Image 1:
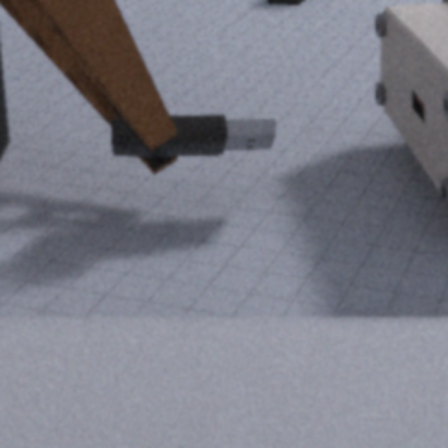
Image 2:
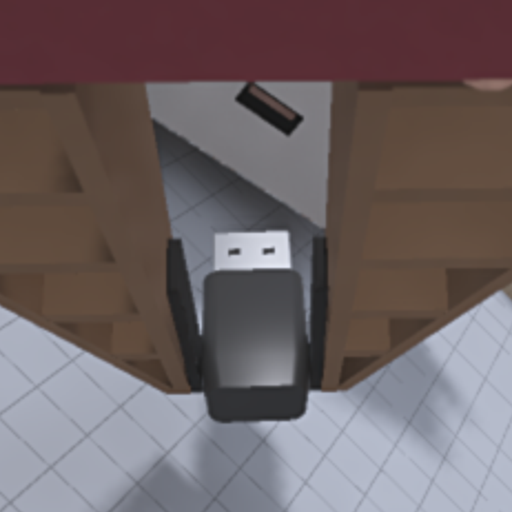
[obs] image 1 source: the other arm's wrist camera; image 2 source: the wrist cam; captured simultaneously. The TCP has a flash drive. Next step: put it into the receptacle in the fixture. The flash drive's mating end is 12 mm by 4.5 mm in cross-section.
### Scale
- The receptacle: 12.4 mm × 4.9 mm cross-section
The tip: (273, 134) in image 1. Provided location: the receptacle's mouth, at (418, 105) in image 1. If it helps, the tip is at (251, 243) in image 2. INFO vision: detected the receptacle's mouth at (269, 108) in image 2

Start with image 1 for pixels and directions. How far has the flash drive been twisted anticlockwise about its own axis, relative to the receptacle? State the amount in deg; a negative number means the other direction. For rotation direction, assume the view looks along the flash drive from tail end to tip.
38.0
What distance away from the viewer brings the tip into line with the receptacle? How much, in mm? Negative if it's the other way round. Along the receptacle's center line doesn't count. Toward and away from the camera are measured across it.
-1.7
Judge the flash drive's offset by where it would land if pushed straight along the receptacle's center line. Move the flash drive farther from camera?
No
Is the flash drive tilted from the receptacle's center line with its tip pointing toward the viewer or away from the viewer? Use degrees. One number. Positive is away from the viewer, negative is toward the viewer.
0.9
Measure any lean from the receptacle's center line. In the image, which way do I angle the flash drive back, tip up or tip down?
Tip up
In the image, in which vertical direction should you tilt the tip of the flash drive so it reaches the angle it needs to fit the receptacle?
Up
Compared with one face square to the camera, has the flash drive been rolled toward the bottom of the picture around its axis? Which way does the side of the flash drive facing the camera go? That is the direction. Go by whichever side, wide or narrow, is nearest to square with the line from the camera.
No
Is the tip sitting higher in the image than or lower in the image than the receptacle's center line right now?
Lower
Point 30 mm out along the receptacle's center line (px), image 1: (298, 114)
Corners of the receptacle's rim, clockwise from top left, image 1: (411, 88), (424, 104), (424, 123), (411, 107)
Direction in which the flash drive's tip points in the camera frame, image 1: [0.99, -0.01, 0.11]
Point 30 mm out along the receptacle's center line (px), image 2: (269, 201)
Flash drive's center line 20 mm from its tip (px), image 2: (254, 318)
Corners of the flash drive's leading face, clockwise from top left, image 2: (213, 232), (289, 230), (289, 254), (214, 256)
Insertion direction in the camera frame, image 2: [-0.03, -0.69, 0.73]
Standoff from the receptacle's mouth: 36.4 mm
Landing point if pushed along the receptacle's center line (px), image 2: (253, 127)
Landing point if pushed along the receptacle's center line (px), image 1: (417, 124)
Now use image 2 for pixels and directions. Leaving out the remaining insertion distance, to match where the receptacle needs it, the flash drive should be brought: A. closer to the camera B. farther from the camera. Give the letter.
A
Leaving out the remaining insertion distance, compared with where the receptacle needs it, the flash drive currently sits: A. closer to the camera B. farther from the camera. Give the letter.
B
